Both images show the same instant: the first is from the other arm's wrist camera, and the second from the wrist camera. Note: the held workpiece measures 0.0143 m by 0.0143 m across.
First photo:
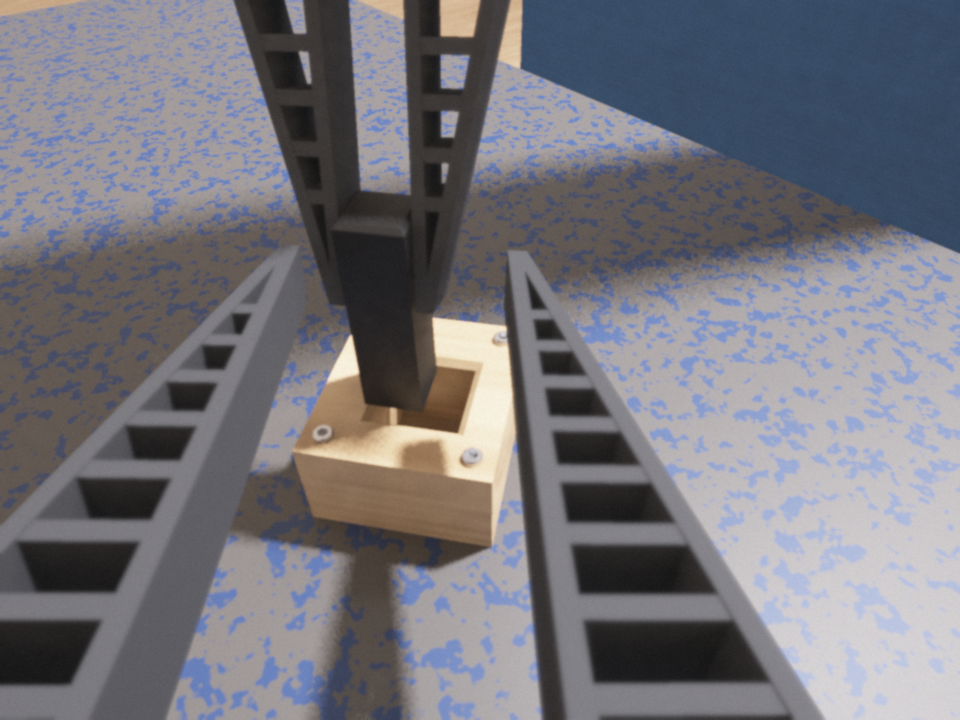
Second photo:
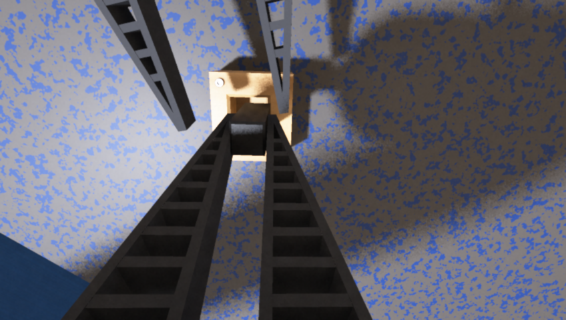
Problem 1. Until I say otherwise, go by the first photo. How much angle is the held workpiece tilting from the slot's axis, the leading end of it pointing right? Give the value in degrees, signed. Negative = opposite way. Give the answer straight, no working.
0

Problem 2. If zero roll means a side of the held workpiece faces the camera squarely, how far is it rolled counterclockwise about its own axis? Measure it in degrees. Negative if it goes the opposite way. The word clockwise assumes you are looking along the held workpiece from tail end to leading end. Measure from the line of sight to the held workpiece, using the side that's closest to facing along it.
-22

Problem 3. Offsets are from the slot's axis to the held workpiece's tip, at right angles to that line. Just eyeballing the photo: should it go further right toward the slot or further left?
It should go further right.

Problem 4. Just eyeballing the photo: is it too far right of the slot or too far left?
It's too far left.

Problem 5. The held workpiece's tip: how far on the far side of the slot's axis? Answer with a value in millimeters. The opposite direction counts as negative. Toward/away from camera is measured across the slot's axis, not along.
1.0
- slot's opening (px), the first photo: (424, 390)
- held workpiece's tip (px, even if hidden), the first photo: (402, 389)
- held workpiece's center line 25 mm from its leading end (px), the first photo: (391, 310)
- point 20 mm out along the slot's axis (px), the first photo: (418, 328)
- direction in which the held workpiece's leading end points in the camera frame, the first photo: [0.01, 0.72, 0.69]
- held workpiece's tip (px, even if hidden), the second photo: (258, 115)
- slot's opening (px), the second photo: (248, 116)
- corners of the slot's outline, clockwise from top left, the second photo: (229, 97), (267, 98), (267, 135), (230, 134)
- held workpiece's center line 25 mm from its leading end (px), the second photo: (253, 125)
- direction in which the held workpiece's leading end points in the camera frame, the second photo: [0.00, -0.35, 0.94]
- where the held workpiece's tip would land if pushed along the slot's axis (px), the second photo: (258, 115)
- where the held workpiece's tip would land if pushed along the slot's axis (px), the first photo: (402, 390)
